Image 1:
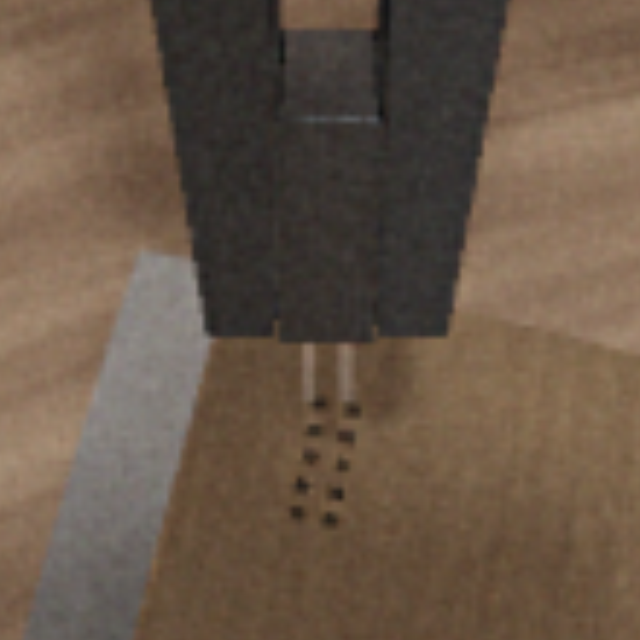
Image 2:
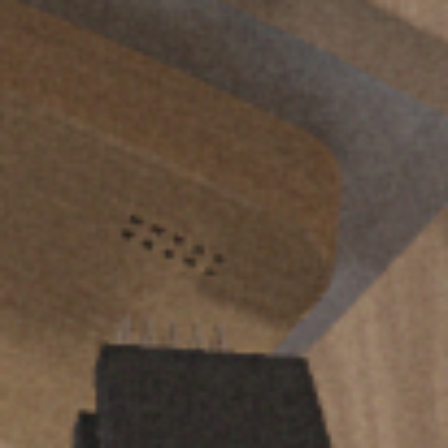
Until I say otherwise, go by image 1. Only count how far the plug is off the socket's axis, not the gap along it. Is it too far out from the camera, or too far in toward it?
Too far out from the camera, 1.6 mm.
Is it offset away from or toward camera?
Away
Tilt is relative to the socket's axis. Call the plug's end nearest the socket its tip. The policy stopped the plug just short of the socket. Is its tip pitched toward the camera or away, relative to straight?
Its tip is pitched toward the camera.
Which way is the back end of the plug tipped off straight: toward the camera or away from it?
The back end is tipped away from the camera.
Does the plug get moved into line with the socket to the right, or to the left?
right
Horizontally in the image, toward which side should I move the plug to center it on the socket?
The right.
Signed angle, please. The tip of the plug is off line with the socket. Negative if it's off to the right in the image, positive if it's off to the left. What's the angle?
-8°
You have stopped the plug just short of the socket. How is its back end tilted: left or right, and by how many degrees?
Left, 8°
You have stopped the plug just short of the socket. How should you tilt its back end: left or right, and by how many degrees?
Right, 8°
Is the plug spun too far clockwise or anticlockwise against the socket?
anticlockwise
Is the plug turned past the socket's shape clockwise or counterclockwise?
counterclockwise
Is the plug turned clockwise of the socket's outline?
No.
